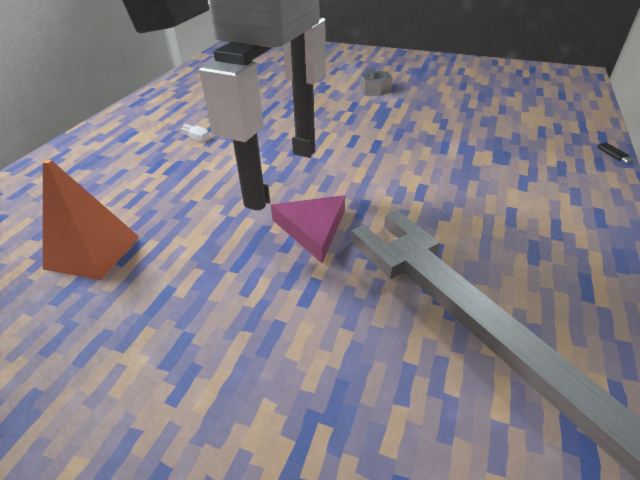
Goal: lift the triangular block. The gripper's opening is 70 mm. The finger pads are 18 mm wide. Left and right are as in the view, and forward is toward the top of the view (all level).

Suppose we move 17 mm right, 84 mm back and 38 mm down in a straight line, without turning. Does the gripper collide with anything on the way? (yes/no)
yes
